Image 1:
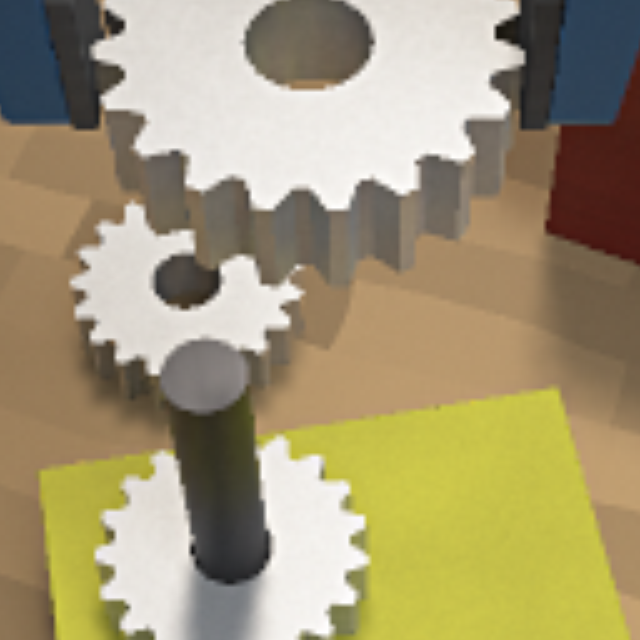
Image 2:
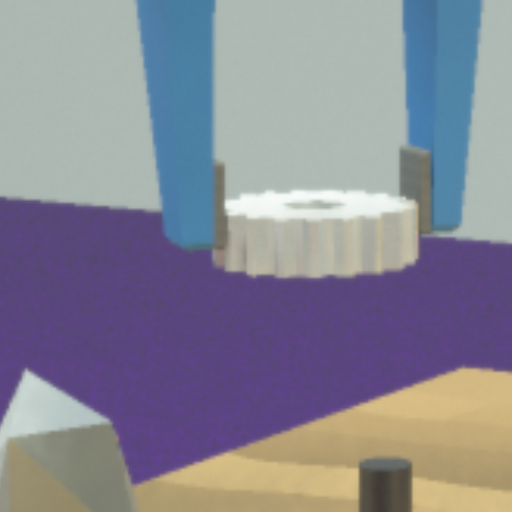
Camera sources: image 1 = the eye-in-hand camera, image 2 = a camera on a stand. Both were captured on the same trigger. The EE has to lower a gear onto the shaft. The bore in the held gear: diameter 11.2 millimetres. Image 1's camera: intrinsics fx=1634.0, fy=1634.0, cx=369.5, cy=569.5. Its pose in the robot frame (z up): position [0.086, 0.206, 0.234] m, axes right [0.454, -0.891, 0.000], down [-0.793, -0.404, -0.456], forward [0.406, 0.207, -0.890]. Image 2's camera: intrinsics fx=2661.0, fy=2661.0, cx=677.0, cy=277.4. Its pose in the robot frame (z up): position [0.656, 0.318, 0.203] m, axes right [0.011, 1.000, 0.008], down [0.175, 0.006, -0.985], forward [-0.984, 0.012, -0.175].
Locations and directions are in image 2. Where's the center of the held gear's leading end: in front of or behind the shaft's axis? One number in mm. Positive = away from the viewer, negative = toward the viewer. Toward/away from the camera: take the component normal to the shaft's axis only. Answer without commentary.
-5
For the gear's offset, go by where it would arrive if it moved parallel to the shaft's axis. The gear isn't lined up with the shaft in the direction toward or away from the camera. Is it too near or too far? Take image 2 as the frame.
Too near
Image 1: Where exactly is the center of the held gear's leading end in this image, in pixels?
(312, 124)
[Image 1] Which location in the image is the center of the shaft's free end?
(204, 374)
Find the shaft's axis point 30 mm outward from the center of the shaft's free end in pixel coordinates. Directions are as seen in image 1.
(176, 199)
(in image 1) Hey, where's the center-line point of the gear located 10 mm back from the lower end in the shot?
(308, 43)
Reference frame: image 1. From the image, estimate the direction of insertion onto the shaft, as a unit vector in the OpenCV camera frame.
[0.00, 0.46, 0.89]
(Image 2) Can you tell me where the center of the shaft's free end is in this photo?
(385, 463)
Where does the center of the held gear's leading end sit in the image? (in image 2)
(315, 260)
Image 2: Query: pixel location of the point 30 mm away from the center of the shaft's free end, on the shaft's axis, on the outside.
(383, 306)
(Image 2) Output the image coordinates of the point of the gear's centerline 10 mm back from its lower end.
(314, 206)
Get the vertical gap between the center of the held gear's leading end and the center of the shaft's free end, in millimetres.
40
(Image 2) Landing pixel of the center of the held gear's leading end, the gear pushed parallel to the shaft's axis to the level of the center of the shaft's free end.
(318, 471)
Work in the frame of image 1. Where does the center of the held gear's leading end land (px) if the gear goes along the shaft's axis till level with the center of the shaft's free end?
(323, 370)
